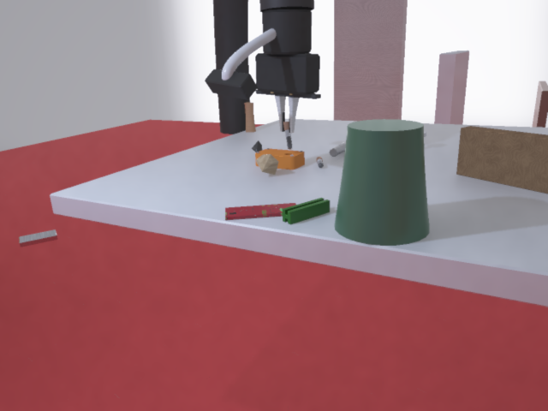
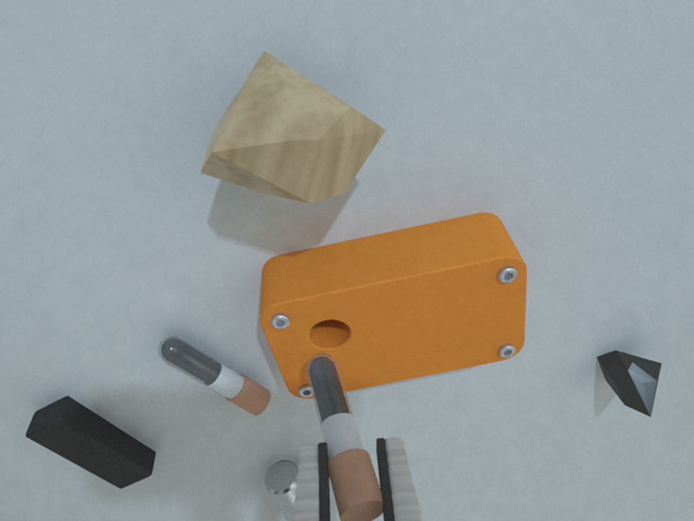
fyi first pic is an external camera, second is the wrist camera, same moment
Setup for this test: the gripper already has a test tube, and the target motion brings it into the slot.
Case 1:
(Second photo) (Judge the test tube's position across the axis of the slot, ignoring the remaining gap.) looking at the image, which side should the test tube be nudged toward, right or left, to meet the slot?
right

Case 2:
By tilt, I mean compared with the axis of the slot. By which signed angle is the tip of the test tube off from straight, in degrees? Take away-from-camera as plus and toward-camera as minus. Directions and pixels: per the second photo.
-2°

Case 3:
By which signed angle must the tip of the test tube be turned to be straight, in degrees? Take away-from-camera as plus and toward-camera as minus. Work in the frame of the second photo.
+2°

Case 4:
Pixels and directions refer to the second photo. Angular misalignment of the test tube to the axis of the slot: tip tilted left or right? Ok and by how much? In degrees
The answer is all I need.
9 degrees left

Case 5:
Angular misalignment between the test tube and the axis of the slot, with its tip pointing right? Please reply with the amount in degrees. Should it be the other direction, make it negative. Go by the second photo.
-9
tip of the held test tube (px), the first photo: (290, 149)
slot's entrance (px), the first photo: (288, 154)
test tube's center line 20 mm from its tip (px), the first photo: (288, 136)
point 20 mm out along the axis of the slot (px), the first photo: (288, 141)
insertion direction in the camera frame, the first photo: [0.04, 0.94, 0.32]
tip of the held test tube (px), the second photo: (318, 357)
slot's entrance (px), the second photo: (329, 335)
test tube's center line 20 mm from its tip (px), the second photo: (337, 422)
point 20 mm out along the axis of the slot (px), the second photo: (336, 395)
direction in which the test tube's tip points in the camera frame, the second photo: [-0.25, -0.63, 0.74]
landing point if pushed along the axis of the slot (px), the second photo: (317, 336)
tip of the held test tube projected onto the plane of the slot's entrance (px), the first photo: (290, 154)

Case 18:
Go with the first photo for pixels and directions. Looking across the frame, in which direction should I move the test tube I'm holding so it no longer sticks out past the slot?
To the left.

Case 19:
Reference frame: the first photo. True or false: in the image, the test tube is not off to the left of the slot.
True
